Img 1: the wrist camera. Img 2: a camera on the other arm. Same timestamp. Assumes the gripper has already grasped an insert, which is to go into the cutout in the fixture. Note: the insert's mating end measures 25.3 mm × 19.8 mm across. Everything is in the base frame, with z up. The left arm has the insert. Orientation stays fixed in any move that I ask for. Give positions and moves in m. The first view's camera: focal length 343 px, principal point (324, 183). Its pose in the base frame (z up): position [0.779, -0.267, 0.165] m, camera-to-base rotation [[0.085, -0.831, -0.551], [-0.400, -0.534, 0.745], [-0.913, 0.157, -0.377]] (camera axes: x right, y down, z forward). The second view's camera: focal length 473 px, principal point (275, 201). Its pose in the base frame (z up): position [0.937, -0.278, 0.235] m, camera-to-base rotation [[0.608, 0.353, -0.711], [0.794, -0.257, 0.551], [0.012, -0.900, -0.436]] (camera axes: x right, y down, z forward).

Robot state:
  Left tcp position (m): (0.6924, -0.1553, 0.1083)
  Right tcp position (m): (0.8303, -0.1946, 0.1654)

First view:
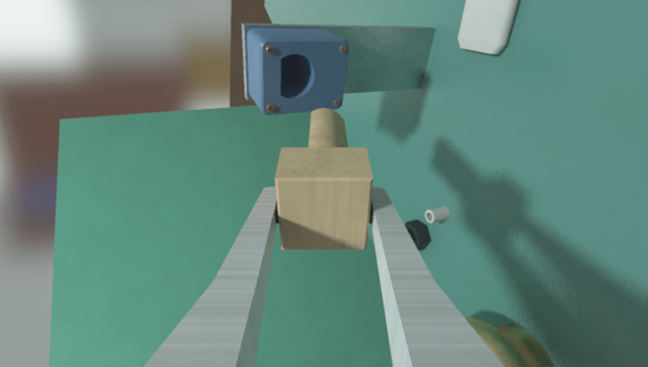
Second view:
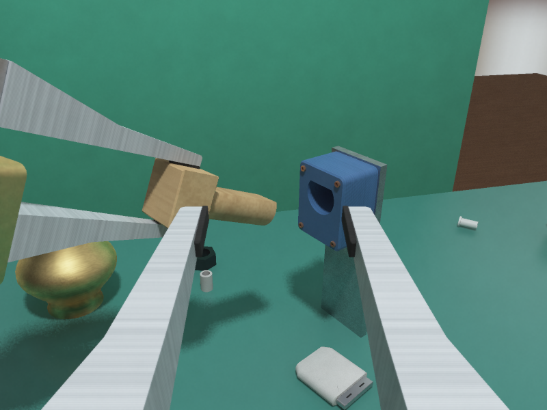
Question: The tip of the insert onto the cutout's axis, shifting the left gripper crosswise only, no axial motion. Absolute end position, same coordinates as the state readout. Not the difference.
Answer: (0.7124, -0.1553, 0.1154)
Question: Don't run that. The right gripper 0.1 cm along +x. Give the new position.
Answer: (0.8313, -0.1946, 0.1654)
